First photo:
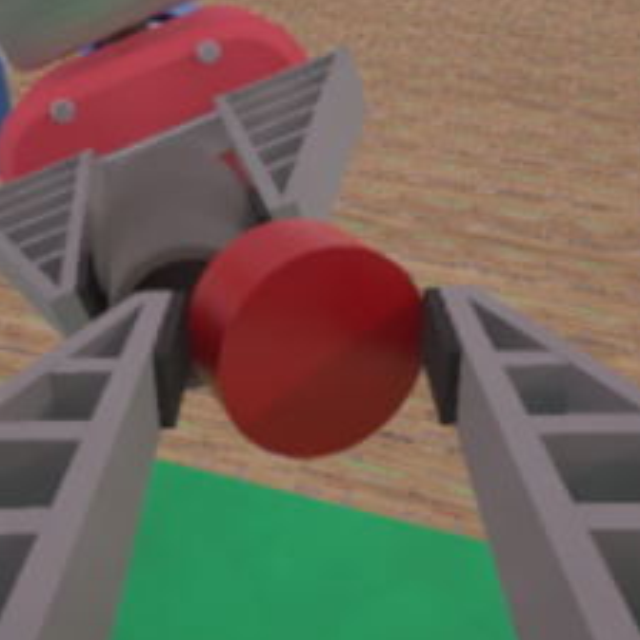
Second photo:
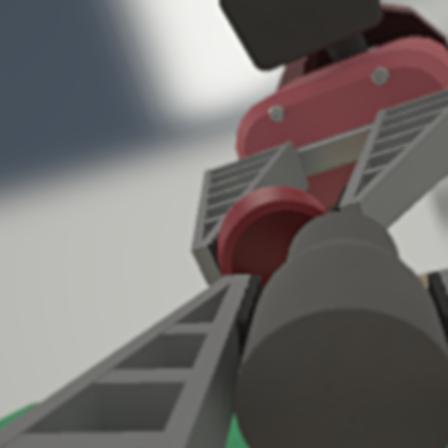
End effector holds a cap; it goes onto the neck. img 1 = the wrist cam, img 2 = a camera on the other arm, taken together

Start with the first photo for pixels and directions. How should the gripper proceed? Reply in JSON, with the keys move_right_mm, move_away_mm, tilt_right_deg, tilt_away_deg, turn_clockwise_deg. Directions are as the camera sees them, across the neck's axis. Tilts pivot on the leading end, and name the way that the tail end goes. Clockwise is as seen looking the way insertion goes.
{"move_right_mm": -10.9, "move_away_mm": -0.3, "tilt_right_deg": -13, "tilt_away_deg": -1, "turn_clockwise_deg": 0}

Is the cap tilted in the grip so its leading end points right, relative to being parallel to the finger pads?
no
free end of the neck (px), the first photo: x=190, y=320
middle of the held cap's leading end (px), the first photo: x=286, y=318
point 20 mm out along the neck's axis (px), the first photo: x=202, y=403
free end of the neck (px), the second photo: x=343, y=264
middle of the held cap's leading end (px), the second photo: x=285, y=262
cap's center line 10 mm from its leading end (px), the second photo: x=278, y=245
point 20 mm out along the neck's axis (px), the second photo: x=342, y=226
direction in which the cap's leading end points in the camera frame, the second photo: [0.21, 0.33, -0.92]
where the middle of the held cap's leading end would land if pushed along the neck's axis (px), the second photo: x=282, y=274
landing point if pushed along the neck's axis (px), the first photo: x=278, y=299

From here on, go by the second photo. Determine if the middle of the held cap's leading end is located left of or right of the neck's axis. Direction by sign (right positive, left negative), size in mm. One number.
-10.5
